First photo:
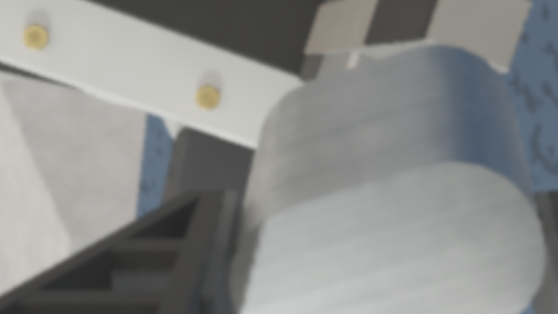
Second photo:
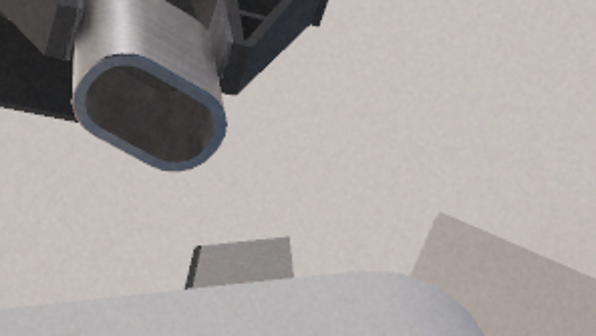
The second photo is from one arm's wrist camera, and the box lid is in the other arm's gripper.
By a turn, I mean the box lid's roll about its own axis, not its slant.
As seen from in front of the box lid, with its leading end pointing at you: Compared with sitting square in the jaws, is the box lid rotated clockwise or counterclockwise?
clockwise
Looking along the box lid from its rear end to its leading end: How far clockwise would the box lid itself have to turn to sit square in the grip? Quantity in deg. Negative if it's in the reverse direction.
19
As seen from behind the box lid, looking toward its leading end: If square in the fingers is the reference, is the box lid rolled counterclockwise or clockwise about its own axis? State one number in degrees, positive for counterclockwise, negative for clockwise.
19
